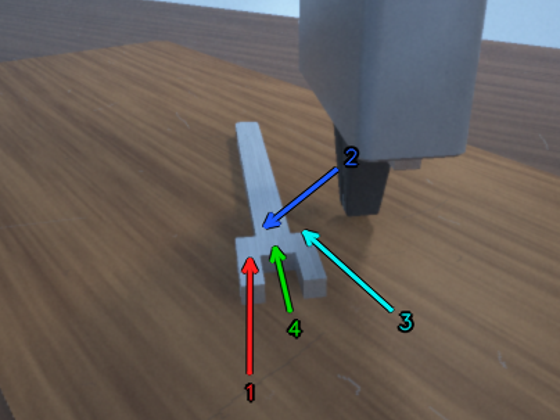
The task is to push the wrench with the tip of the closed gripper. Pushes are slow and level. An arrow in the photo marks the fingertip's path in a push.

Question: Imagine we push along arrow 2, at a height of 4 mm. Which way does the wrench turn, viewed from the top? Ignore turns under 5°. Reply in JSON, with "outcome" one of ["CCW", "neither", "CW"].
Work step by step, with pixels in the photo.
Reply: The push goes from [336, 169] to [266, 225].
In the photo, it goes mostly left.
The center of mass is at [262, 194].
The push's line passes below the center of mass.
Pushing left, below the center of mass, turns it clockwise.
Answer: {"outcome": "CW"}
